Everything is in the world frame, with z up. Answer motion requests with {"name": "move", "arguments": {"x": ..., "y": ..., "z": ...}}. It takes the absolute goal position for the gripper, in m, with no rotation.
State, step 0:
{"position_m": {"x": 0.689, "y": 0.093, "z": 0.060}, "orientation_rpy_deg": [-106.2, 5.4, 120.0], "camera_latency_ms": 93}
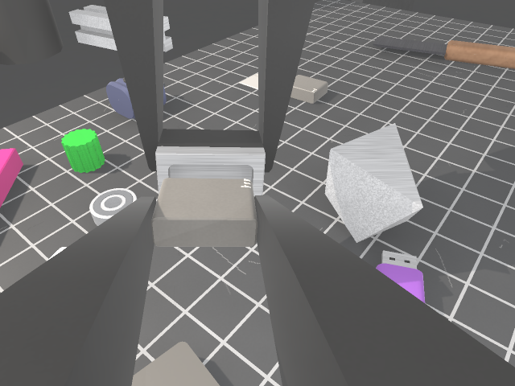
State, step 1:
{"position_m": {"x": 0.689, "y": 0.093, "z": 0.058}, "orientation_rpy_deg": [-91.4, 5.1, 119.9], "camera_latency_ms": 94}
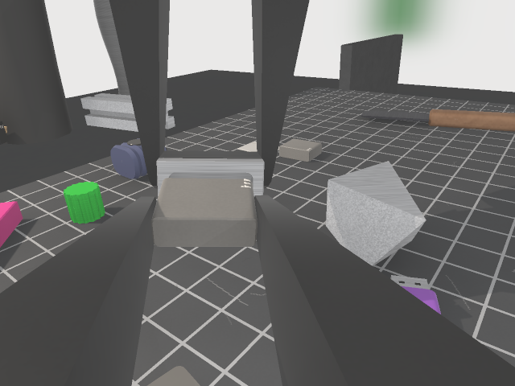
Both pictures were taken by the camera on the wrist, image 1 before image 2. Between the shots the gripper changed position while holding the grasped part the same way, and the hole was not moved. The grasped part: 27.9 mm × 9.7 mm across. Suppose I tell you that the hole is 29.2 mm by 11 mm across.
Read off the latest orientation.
[-91.4, 5.1, 119.9]
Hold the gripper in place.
{"name": "move", "arguments": {"x": 0.689, "y": 0.093, "z": 0.058}}
